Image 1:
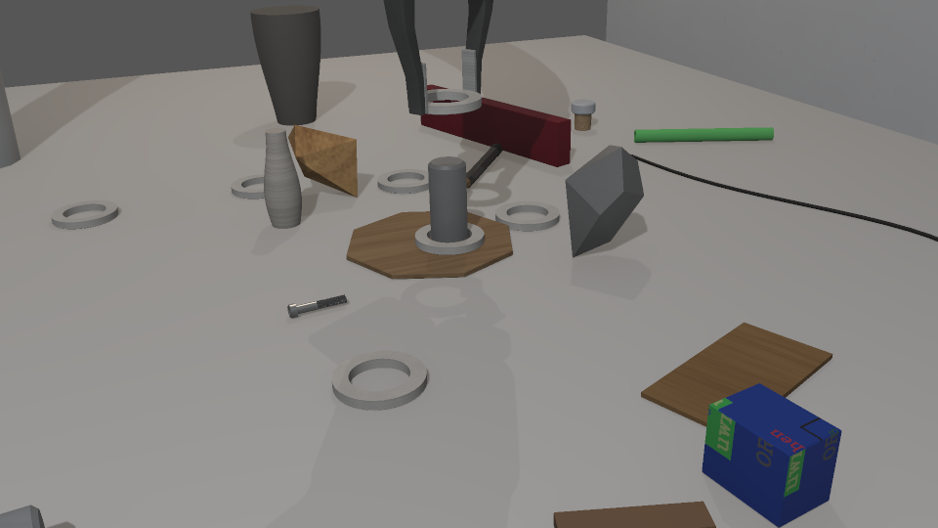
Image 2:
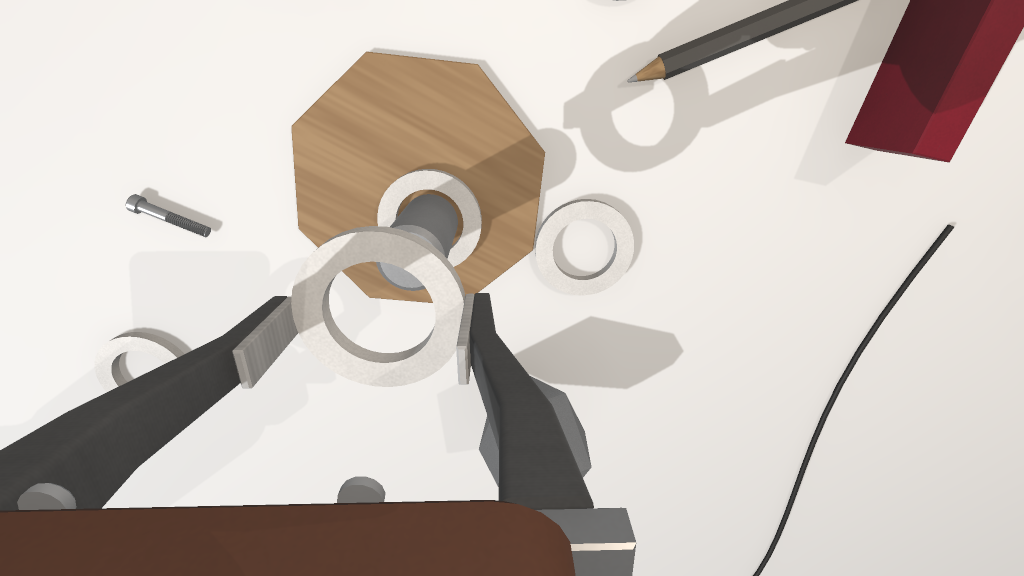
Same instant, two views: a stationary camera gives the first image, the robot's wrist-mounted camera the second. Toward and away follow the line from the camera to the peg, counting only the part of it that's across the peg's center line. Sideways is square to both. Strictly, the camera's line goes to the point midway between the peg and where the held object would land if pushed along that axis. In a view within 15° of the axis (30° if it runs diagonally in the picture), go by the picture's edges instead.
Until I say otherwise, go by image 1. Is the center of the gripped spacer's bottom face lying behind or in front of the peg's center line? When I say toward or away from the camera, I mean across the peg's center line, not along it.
in front
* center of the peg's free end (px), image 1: (446, 161)
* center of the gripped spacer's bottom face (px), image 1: (445, 105)
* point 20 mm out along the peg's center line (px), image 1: (445, 130)
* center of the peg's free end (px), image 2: (409, 260)
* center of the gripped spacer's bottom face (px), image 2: (383, 306)
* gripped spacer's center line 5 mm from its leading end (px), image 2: (379, 314)
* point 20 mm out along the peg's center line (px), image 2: (397, 282)
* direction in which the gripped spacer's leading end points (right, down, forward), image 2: [-0.02, -0.39, 0.92]
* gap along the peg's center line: 35.6 mm
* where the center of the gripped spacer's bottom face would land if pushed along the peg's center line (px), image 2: (407, 262)
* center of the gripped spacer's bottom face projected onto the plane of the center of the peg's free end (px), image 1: (447, 161)

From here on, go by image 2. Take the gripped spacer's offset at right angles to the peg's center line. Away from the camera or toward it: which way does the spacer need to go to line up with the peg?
toward

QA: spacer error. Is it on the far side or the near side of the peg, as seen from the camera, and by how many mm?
Far side, 0.8 mm
